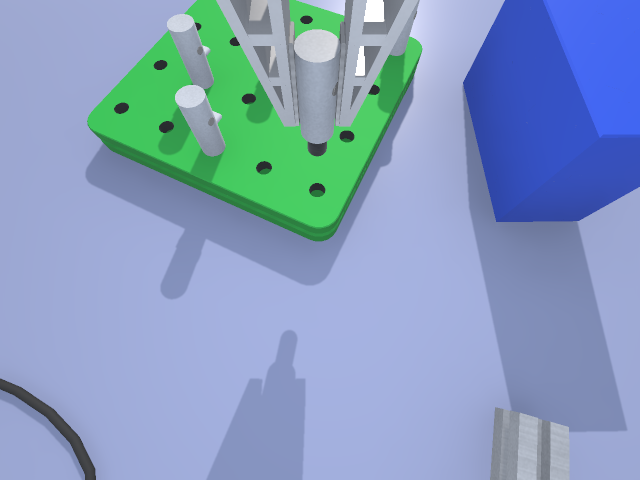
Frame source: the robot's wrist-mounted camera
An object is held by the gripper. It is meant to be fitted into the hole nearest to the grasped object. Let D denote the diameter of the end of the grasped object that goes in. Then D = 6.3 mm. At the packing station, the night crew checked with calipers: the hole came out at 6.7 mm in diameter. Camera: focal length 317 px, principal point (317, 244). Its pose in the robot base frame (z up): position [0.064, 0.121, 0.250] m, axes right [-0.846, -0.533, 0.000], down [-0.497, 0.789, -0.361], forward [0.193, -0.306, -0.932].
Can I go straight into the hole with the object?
Yes. It's lined up and straight, so guide it straight in.

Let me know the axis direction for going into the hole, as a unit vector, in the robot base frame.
[0.00, 0.00, -1.00]

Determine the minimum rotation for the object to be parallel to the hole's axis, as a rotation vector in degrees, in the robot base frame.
[0, 0, 0]

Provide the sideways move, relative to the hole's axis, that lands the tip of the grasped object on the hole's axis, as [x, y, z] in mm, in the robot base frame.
[0.0, 0.0, 0.0]
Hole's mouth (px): (317, 190)
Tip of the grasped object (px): (317, 148)
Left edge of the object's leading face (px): (307, 148)
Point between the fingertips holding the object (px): (317, 116)
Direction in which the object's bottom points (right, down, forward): [0.00, 0.36, 0.93]
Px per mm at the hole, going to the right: 2.4
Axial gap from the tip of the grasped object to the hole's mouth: 26 mm
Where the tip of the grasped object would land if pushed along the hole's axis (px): (317, 190)
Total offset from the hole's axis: 0 mm
